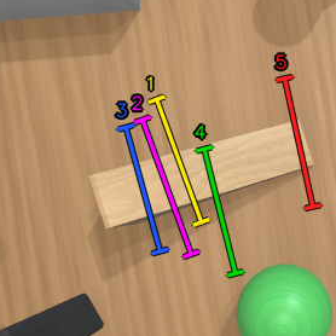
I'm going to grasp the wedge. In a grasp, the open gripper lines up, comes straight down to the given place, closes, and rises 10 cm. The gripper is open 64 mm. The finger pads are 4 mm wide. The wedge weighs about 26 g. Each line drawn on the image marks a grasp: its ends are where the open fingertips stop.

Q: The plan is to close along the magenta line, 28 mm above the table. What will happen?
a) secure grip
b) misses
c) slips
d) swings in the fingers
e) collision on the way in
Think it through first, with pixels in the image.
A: Open fingertips: (142, 119) and (191, 254)
Way in: clear.
Between the pads: nothing. They close 3 mm short of it.
Answer: b
